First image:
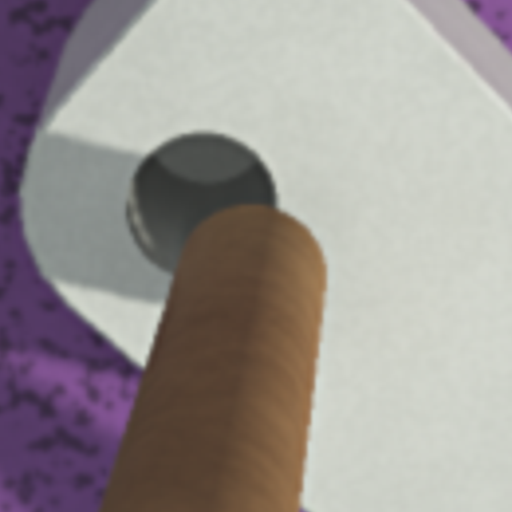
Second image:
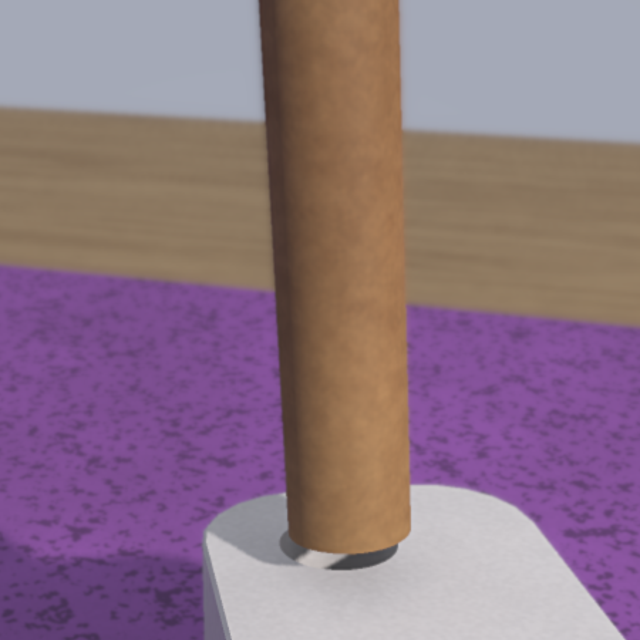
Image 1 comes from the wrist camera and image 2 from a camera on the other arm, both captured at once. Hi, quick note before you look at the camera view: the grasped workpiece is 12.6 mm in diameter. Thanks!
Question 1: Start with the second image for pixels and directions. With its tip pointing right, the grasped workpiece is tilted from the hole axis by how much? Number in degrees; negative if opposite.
3

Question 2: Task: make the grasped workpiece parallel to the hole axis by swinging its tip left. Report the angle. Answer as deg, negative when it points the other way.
3
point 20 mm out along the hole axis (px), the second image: (342, 366)

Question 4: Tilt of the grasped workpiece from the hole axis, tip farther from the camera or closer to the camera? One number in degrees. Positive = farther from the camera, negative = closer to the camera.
-3

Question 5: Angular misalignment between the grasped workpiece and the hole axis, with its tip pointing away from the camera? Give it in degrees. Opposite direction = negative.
-3
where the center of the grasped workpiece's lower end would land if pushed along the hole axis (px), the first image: (251, 258)

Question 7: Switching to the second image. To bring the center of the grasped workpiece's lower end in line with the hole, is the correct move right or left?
left

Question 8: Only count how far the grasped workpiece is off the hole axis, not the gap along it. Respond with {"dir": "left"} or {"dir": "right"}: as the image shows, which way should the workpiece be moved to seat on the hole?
{"dir": "left"}
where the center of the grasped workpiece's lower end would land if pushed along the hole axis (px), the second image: (348, 569)

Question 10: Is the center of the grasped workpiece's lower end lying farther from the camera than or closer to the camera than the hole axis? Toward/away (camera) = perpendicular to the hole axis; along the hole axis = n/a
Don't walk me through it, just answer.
closer
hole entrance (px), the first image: (201, 208)
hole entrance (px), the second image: (338, 543)
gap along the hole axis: 4.6 mm
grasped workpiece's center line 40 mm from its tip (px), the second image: (333, 127)
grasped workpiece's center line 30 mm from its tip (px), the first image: (216, 439)
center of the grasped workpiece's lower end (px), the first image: (251, 278)
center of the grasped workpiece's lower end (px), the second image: (349, 529)

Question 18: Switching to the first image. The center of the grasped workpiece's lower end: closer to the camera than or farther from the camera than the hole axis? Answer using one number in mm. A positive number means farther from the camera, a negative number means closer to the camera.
4.3

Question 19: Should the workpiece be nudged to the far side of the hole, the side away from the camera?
No
